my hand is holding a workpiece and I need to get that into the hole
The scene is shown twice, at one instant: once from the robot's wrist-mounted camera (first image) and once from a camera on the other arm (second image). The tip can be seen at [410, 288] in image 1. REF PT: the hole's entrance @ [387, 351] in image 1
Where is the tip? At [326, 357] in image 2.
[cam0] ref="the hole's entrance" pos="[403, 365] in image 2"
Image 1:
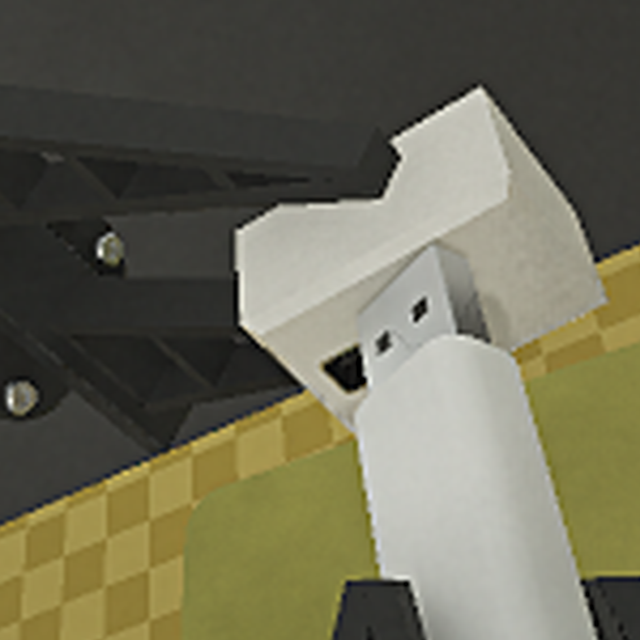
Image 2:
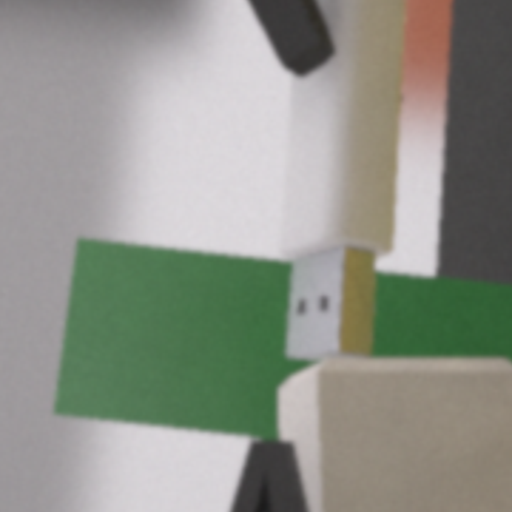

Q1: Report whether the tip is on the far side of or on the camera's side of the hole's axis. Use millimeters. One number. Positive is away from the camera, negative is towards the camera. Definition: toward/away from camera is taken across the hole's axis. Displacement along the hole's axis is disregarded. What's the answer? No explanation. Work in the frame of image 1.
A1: -9.2
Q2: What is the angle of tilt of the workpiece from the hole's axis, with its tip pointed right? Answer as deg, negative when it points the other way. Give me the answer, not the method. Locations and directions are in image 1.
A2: -1.0
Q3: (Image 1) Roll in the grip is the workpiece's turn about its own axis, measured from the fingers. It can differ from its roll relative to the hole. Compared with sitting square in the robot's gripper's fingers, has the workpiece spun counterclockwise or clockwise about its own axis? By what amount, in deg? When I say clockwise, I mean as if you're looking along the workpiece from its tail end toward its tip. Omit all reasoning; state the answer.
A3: Clockwise, 31.7°
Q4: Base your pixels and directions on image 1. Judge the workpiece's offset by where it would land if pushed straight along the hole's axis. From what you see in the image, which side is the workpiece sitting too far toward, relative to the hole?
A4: The right
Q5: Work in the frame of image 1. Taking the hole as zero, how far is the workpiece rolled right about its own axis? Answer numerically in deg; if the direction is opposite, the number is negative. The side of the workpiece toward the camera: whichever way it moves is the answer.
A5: -20.3
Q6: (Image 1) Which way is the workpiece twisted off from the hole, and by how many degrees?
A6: Counterclockwise, 20.3°
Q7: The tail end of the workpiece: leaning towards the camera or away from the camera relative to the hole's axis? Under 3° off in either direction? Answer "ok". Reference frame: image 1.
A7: Away
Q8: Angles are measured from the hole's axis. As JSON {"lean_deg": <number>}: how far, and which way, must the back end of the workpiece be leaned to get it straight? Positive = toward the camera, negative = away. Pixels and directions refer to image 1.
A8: {"lean_deg": 6.1}
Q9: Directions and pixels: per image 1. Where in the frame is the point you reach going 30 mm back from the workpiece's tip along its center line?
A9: [474, 566]
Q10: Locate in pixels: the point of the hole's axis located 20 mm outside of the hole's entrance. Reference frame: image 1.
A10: [415, 509]
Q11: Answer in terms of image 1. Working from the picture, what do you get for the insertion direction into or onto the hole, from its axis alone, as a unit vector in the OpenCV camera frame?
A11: [-0.05, -0.62, 0.79]
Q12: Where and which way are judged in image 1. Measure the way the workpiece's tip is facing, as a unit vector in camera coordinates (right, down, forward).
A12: [-0.09, -0.69, 0.72]
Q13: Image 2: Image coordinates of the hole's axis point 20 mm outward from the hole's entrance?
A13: [391, 186]
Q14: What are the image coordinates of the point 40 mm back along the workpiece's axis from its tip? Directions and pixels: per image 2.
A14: [347, 35]
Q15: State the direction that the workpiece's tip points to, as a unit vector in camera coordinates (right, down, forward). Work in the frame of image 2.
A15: [-0.10, 0.97, -0.23]
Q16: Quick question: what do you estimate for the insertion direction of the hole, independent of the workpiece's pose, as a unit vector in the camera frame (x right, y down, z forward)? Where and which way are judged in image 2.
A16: [0.01, 0.97, -0.26]
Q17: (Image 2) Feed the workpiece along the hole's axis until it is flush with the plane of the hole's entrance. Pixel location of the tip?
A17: [327, 370]
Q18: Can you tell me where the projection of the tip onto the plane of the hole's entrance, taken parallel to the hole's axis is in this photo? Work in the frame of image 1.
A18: [408, 278]
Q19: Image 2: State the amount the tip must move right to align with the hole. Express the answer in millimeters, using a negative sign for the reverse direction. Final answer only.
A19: 8.3
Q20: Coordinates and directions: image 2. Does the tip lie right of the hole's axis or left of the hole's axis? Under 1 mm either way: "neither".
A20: Left
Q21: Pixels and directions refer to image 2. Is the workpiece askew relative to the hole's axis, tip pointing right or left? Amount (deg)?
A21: Left, 6.1°
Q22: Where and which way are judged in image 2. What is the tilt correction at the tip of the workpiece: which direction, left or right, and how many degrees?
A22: Right, 6.1°
